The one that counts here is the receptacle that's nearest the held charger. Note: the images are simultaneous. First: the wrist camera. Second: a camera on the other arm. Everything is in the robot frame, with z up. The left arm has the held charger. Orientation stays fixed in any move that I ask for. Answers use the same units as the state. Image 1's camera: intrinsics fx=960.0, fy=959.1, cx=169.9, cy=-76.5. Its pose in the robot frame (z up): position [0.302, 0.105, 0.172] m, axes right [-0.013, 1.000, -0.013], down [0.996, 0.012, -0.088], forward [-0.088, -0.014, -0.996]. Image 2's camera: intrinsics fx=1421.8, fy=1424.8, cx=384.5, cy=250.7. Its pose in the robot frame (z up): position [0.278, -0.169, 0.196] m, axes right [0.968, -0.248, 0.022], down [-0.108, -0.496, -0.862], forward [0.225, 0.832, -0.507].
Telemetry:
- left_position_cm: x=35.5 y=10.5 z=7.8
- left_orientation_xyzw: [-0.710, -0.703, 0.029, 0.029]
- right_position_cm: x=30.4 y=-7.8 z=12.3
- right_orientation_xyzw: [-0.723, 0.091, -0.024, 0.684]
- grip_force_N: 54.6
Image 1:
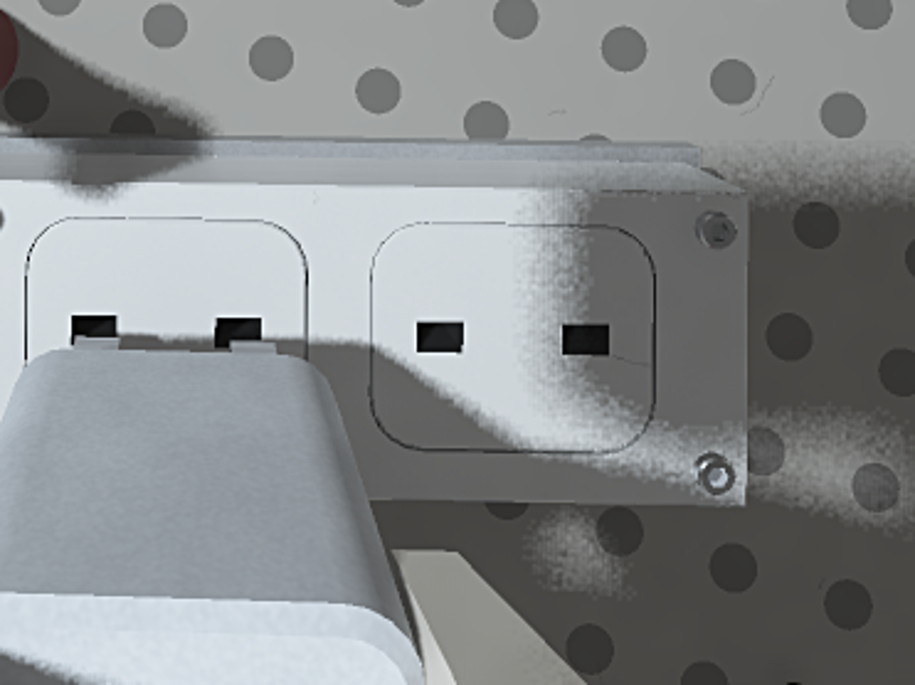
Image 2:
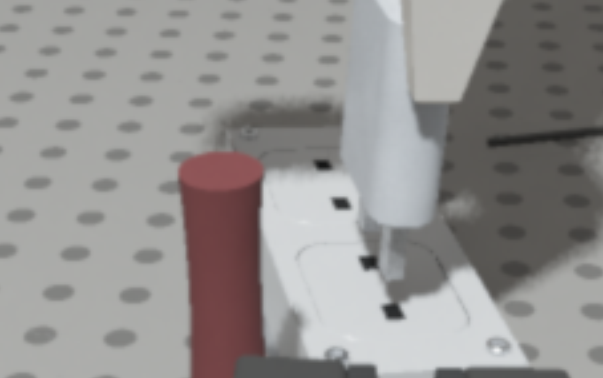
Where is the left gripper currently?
x=35.5 y=10.5 z=7.8
